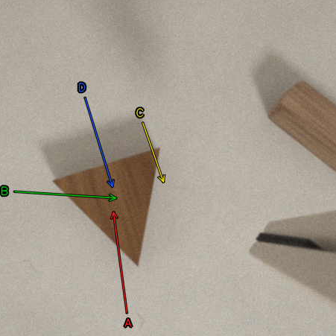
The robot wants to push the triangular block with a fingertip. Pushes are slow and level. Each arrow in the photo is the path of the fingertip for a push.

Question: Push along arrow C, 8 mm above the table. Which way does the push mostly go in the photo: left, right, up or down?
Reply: down

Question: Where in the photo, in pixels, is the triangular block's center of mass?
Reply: (117, 198)

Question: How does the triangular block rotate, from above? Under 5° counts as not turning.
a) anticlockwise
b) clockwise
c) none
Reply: b
